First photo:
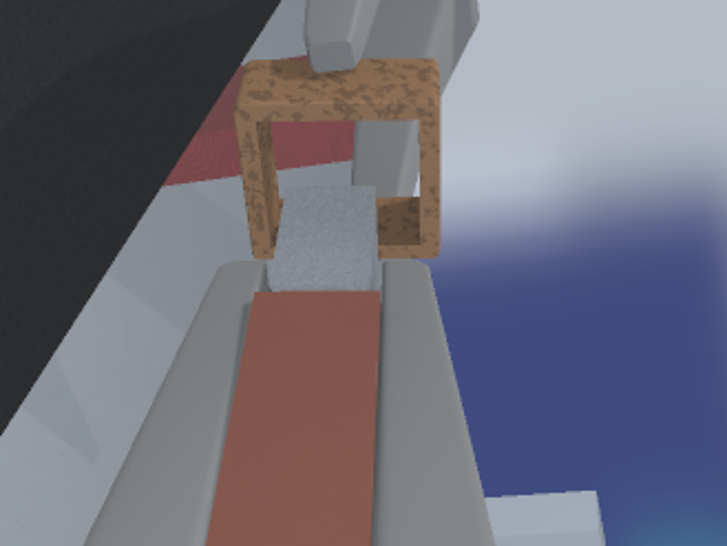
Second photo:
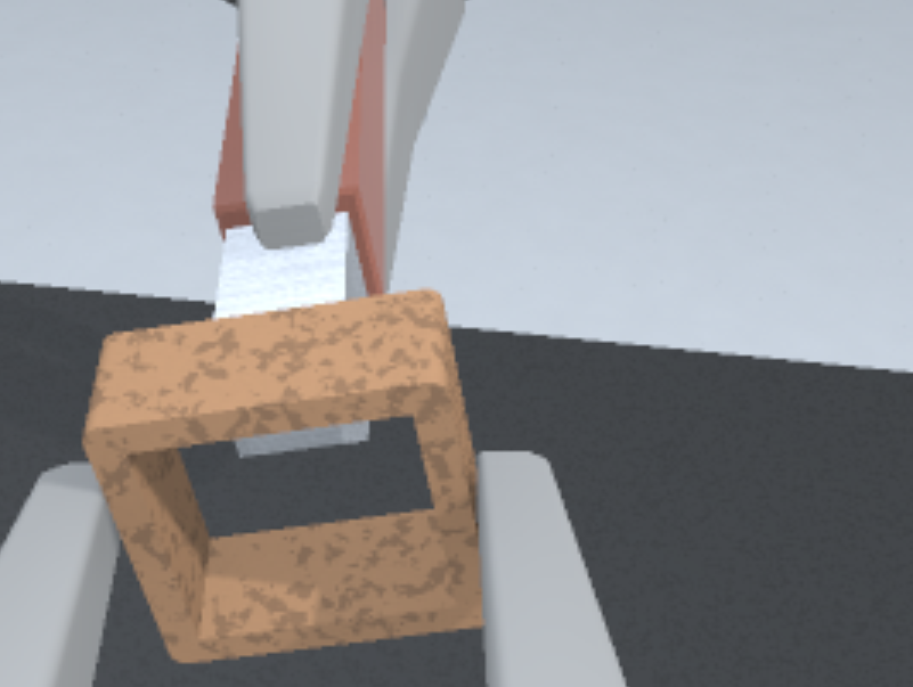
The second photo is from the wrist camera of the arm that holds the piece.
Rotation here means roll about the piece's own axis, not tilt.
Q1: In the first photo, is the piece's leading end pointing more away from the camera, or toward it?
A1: Toward
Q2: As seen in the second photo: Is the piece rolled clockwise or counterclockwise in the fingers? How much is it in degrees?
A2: Counterclockwise, 7.5 degrees
